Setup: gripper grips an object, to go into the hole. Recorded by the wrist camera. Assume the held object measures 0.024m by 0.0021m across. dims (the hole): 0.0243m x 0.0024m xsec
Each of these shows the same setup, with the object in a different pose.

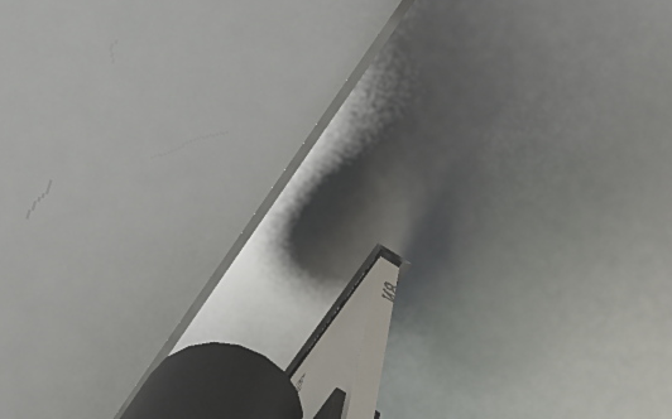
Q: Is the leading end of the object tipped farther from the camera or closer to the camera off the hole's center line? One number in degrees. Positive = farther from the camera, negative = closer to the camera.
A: 0.0
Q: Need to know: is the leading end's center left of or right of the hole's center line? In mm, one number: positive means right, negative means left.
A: 0.0
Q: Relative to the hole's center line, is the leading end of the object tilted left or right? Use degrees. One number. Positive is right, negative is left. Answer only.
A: 0.0
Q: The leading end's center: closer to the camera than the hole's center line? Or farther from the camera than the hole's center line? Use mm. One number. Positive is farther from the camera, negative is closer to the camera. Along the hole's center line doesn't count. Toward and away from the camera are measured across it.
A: 0.0
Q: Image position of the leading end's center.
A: (320, 355)
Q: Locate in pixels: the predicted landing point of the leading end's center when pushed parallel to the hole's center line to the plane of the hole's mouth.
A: (321, 354)
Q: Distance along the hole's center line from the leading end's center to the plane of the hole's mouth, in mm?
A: 0.2 mm

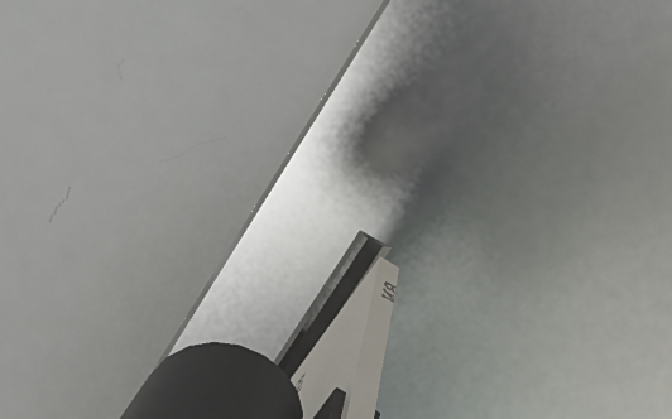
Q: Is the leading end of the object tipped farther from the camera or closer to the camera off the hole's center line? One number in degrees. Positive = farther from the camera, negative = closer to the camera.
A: 0.0
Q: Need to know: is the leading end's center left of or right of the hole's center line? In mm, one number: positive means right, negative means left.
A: +1.3
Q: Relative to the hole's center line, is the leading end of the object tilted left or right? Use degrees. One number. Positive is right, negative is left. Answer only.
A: 0.0
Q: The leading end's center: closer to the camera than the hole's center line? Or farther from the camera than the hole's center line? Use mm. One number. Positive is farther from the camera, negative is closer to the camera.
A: -5.2
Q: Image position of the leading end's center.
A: (320, 355)
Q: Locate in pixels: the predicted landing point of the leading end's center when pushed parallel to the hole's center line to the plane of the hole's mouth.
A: (338, 292)
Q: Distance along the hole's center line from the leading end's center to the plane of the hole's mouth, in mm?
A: 12.4 mm

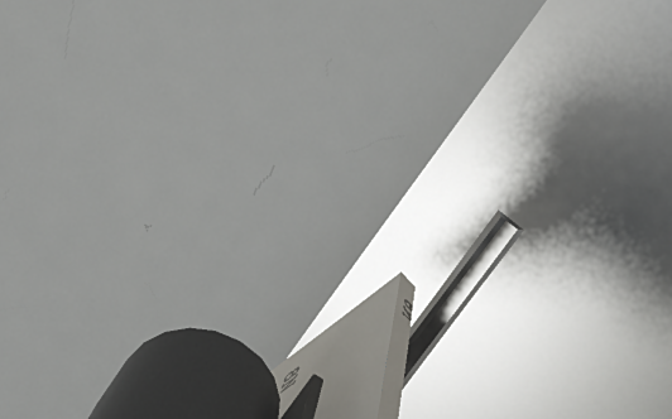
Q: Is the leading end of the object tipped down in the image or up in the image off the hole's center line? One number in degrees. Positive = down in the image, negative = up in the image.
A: -12.0
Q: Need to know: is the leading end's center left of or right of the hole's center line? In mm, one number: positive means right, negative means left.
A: -4.9
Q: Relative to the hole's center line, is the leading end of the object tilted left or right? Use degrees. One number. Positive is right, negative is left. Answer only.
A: -14.5
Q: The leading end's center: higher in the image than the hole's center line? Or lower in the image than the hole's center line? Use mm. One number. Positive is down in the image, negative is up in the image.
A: -3.2
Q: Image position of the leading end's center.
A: (313, 350)
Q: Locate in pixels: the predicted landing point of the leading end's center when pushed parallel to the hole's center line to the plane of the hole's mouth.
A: (410, 272)
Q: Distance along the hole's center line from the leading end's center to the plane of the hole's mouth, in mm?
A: 28.6 mm

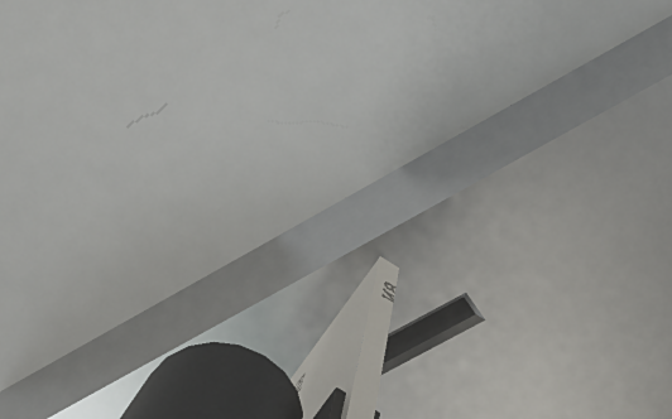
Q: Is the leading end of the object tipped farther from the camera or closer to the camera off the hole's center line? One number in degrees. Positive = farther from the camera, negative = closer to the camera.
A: +3.3
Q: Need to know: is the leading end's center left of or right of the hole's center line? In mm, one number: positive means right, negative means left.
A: -4.9
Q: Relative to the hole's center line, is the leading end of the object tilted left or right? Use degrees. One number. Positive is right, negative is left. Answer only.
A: +1.6
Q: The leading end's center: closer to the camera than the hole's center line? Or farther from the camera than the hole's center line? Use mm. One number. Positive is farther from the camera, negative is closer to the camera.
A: -5.1
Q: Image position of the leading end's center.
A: (320, 355)
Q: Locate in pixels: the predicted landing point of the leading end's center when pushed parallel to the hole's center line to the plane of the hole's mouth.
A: (329, 313)
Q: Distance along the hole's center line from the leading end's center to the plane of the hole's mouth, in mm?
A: 7.1 mm

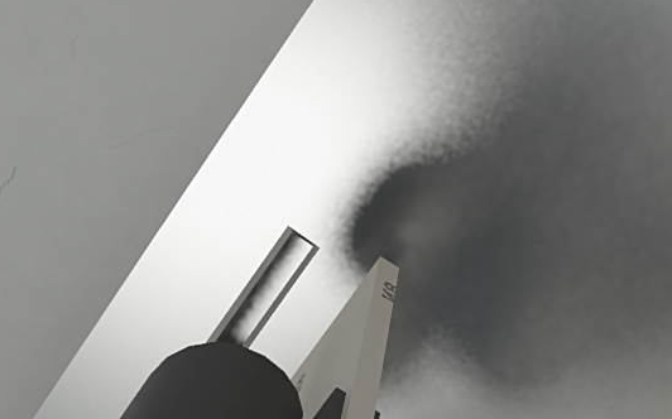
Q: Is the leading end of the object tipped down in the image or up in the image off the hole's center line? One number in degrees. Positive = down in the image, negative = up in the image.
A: -5.6
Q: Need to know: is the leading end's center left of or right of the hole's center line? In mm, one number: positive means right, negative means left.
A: +9.6
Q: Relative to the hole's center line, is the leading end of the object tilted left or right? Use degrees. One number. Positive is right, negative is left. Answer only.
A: -6.3
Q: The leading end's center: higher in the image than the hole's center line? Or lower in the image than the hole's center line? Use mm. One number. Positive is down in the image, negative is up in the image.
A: +0.2
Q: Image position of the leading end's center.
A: (320, 355)
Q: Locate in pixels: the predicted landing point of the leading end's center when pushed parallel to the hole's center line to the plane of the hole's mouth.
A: (328, 341)
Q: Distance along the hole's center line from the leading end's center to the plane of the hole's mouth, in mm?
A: 3.0 mm

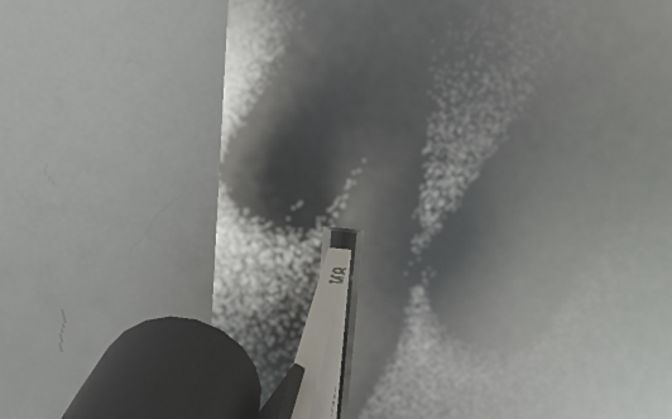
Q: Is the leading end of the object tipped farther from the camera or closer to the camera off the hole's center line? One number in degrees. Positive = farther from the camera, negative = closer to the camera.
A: 0.0
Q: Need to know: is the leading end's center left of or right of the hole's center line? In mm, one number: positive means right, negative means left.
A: 0.0
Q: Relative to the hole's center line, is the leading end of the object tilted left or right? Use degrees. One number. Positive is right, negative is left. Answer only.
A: -0.3
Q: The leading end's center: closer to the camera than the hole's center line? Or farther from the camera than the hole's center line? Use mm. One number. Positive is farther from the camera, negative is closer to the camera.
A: 0.0
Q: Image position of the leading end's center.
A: (330, 361)
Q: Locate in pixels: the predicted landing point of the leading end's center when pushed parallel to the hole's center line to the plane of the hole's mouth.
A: (333, 348)
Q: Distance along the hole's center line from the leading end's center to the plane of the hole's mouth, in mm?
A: 2.4 mm

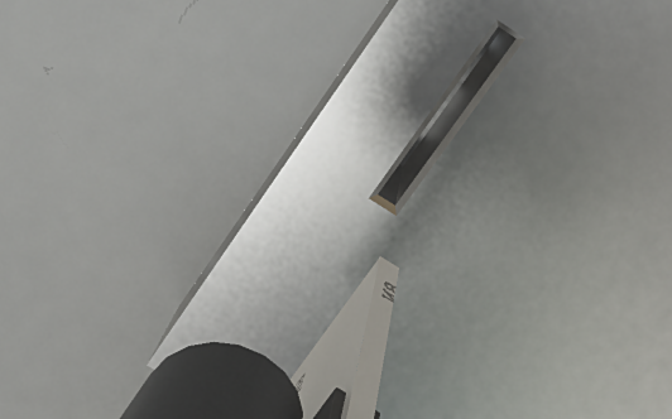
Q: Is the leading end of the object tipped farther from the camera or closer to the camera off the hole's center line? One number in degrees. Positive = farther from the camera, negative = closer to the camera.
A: 0.0
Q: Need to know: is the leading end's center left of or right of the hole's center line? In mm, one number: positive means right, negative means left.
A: -7.8
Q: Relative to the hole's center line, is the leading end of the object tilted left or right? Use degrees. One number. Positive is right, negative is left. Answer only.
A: +0.1
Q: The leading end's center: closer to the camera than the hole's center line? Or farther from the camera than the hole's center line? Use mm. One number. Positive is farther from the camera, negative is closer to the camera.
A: +17.7
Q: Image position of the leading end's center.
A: (320, 355)
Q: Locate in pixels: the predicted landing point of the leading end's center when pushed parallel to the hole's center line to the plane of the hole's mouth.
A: (349, 248)
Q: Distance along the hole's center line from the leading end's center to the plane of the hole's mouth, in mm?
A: 22.8 mm

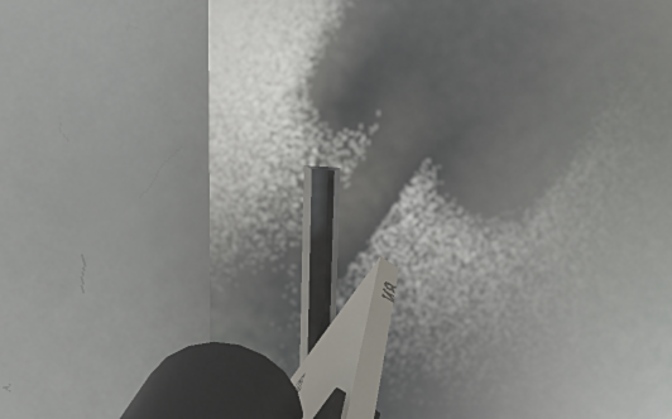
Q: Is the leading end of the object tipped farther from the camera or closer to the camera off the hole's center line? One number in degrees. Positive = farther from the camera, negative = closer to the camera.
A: +1.4
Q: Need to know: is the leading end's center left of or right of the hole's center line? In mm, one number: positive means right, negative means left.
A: +2.6
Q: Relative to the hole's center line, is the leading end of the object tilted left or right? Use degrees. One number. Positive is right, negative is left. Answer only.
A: -0.6
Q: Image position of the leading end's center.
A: (320, 355)
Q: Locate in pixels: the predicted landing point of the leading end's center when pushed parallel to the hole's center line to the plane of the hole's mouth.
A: (344, 277)
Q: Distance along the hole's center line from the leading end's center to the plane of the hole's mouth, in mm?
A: 15.2 mm
